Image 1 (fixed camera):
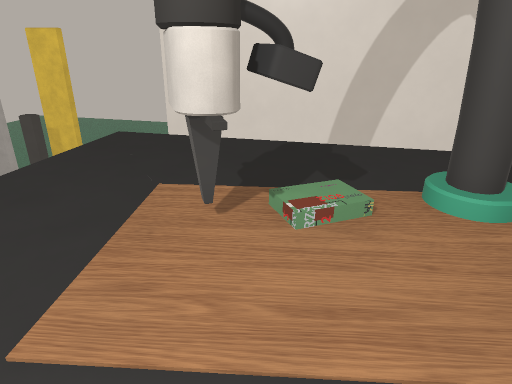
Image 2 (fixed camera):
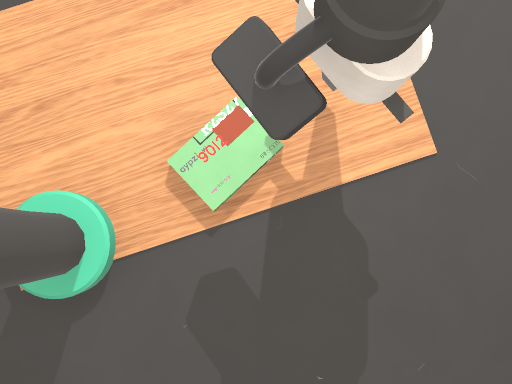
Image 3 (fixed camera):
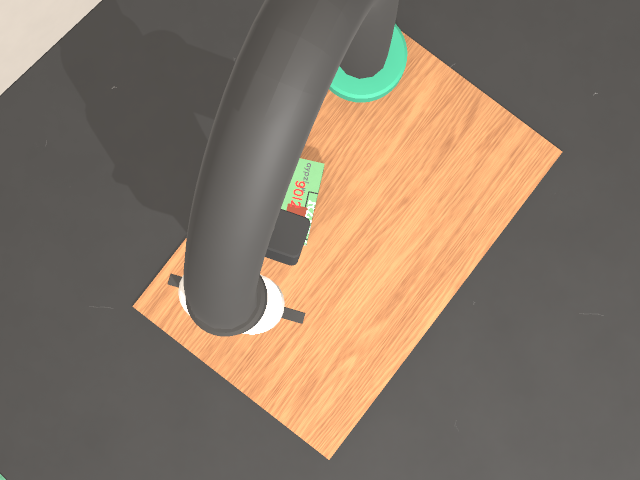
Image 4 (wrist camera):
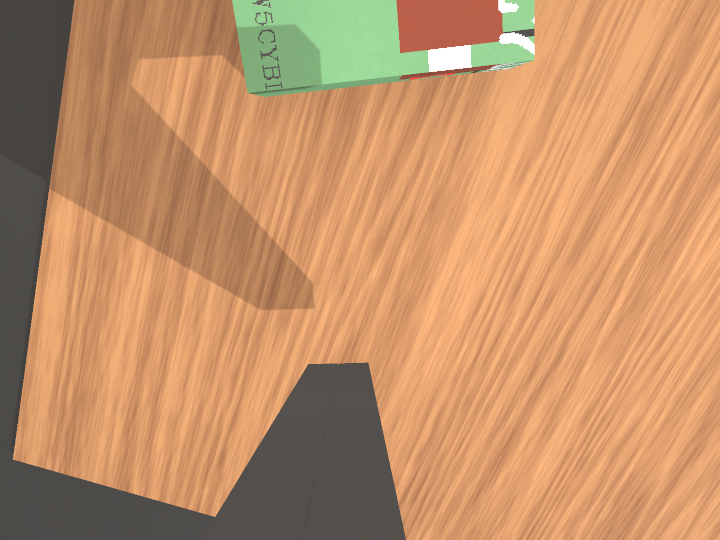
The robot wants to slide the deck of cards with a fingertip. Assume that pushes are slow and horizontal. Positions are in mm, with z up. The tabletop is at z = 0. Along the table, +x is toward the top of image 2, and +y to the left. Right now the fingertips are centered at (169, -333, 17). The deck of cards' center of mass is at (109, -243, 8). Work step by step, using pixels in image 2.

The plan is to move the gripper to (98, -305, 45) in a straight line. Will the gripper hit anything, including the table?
Path of the gripper's tip: (330, 82) to (301, 161)
Height above the table: 17 mm to 45 mm
Nothing is in the way.
Answer: No
